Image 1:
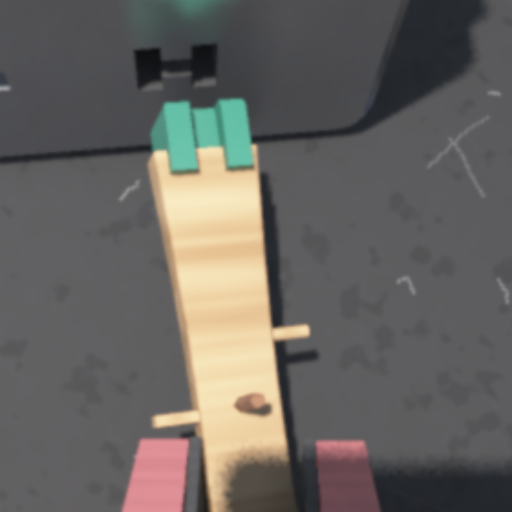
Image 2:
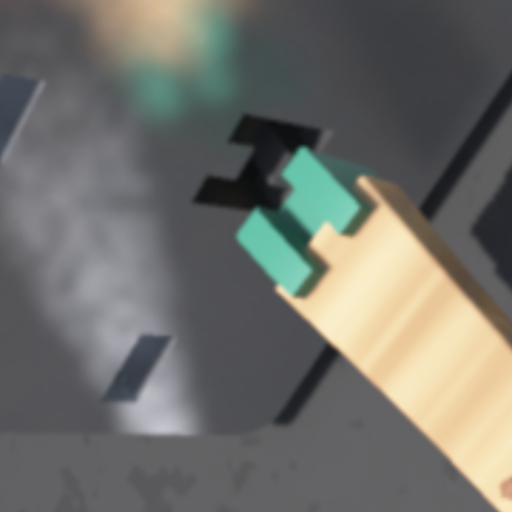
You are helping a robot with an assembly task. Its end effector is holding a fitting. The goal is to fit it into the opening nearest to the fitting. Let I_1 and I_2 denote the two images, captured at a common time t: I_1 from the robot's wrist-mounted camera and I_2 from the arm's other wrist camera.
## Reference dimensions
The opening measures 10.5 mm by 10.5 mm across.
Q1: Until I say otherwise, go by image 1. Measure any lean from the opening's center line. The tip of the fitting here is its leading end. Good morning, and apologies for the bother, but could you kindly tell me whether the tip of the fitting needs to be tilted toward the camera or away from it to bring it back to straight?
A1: Away

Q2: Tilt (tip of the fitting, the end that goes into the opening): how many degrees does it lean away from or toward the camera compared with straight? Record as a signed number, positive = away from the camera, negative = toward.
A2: -9°

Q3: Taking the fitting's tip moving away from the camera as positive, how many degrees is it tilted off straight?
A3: -9°

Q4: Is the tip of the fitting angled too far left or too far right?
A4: Too far left

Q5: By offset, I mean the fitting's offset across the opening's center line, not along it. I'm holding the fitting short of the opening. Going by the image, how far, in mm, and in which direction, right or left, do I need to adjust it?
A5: 2 mm, left
